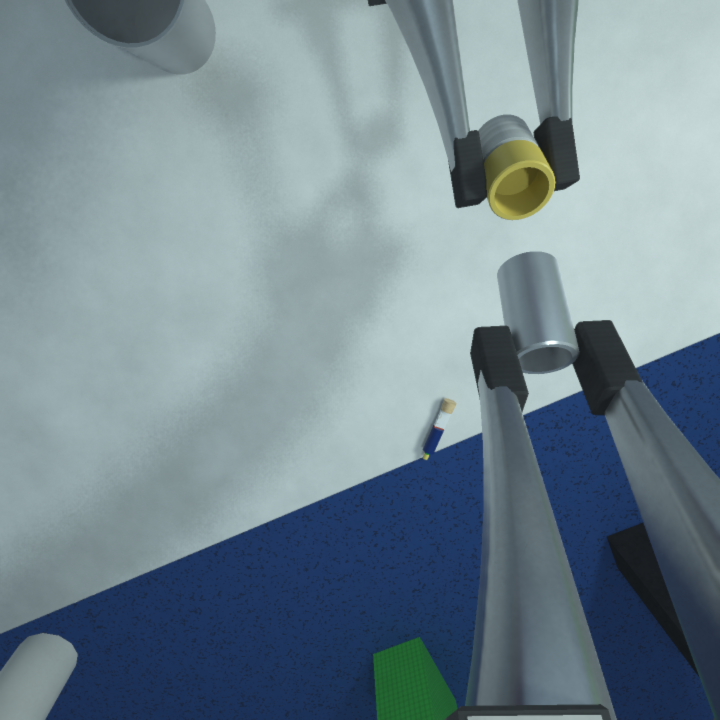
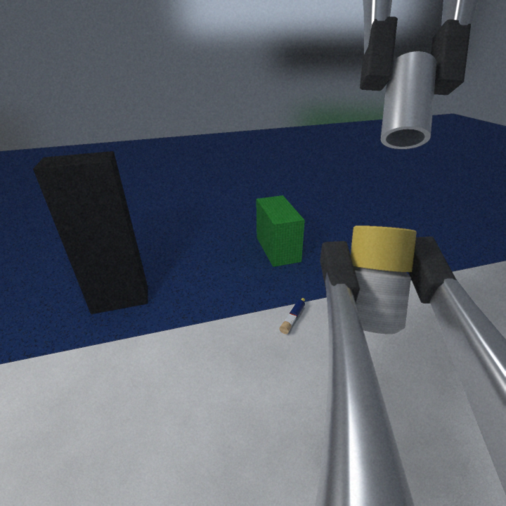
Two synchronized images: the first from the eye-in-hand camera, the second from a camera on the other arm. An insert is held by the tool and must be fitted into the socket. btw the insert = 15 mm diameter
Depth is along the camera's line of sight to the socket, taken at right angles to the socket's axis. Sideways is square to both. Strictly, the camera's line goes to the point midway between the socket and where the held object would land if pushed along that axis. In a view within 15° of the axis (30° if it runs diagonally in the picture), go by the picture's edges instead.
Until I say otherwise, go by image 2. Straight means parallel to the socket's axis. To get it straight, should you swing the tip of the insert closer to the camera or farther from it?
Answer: farther
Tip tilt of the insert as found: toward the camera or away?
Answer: As found, the tip is tilted 11° toward the camera.
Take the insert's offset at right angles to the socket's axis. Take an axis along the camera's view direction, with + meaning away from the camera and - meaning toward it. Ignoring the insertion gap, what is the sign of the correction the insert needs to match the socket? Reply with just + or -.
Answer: -
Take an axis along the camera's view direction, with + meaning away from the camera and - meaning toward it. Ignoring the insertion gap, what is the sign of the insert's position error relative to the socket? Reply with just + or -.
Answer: +
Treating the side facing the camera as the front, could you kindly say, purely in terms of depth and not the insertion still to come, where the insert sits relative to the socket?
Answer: Behind it
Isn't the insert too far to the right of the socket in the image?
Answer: Yes
